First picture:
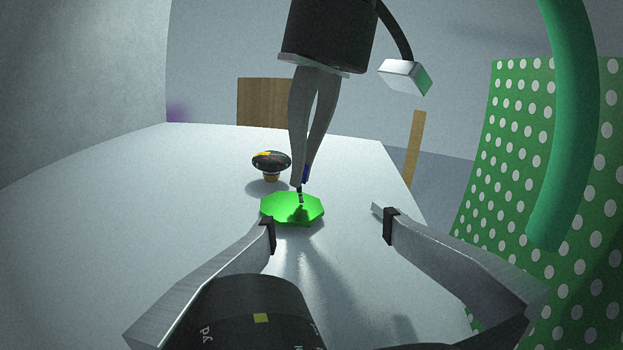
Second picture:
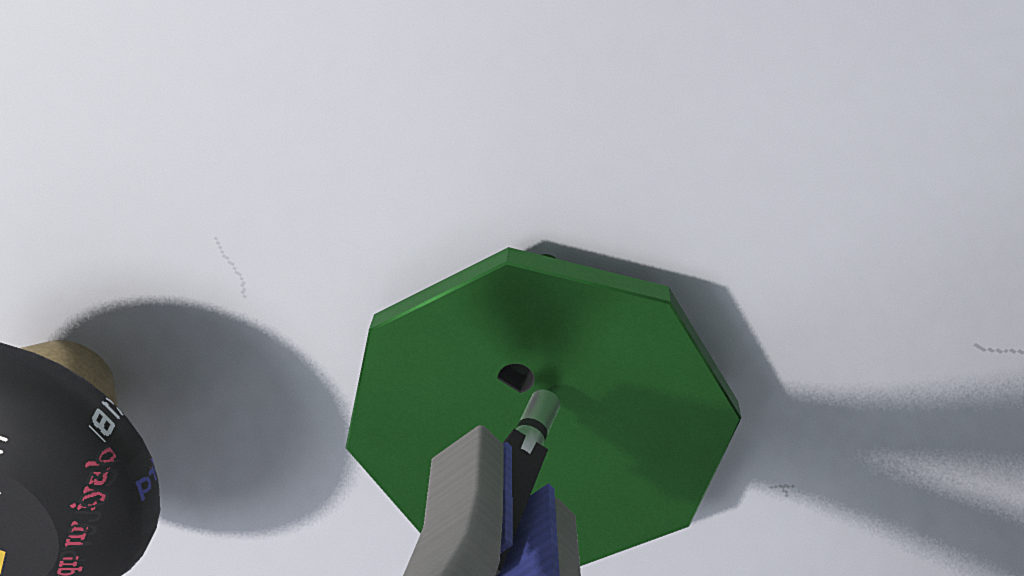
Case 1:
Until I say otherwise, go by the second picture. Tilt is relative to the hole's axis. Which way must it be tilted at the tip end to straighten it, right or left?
left

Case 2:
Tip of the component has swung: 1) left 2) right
2

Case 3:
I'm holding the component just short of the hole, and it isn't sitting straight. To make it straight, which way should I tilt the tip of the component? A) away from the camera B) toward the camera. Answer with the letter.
A

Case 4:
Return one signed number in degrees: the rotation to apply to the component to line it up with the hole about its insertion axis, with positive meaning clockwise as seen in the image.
9

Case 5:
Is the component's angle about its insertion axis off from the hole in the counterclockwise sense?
Yes.

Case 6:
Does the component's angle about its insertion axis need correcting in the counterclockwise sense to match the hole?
No.

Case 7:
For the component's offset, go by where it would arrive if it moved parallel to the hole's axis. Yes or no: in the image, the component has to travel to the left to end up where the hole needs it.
Yes

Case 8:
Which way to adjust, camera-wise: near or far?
Near.

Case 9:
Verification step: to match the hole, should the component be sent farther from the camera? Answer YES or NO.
NO

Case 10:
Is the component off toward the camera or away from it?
away
